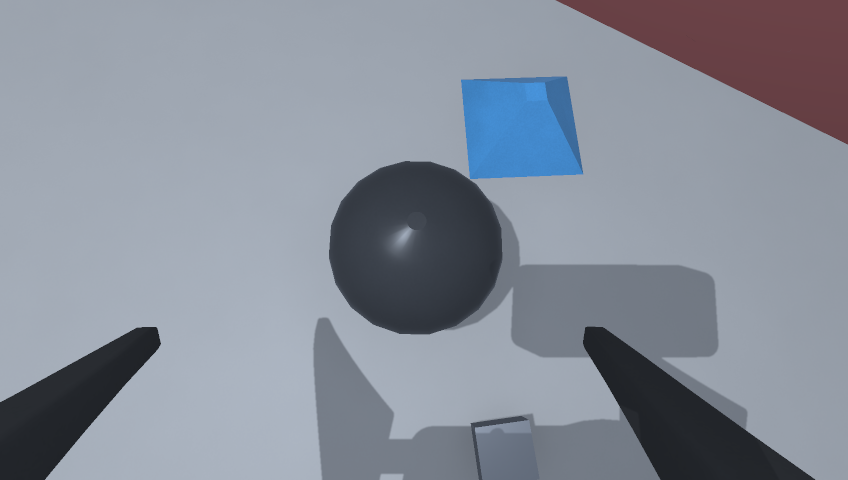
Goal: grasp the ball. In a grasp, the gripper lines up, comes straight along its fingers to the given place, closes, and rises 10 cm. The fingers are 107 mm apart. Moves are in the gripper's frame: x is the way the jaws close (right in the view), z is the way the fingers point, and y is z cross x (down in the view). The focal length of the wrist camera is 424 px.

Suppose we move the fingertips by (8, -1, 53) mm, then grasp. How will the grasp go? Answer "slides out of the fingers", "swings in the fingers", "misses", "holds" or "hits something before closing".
holds
